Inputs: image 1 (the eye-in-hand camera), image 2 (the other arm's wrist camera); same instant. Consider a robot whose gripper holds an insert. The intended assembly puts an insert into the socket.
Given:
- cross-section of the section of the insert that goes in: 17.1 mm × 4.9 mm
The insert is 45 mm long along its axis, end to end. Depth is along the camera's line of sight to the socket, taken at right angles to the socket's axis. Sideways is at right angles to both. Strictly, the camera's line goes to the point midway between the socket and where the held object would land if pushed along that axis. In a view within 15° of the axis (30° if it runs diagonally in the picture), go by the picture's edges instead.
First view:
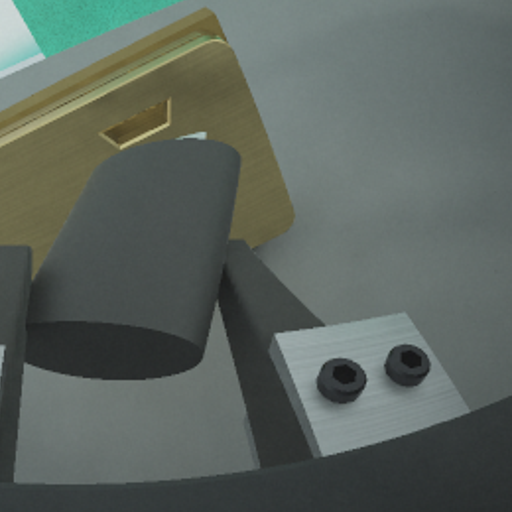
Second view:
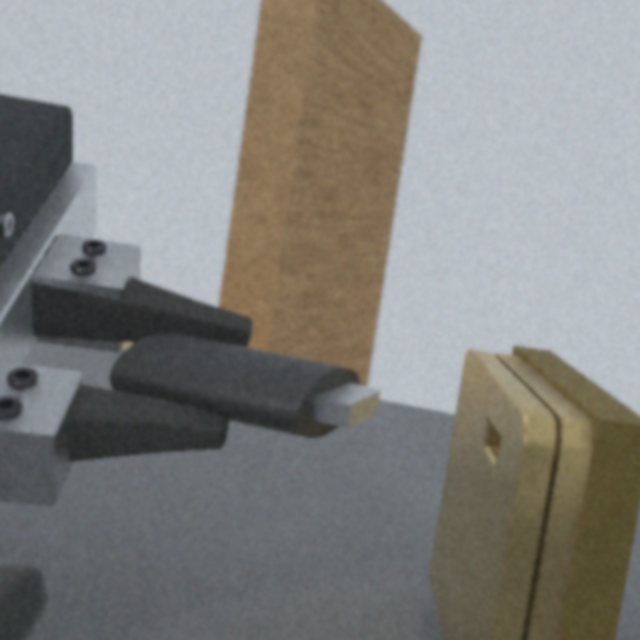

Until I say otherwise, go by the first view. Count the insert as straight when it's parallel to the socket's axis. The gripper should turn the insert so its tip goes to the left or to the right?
So the tip goes to the left.
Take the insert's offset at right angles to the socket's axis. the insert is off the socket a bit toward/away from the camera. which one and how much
toward, 5 mm
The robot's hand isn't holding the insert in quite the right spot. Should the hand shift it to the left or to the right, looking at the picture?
It should shift it to the left.
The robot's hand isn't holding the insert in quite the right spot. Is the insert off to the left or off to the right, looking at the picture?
It's off to the right.
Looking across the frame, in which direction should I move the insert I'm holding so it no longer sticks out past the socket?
To the left.
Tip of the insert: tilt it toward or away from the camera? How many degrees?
Away, 3.4°
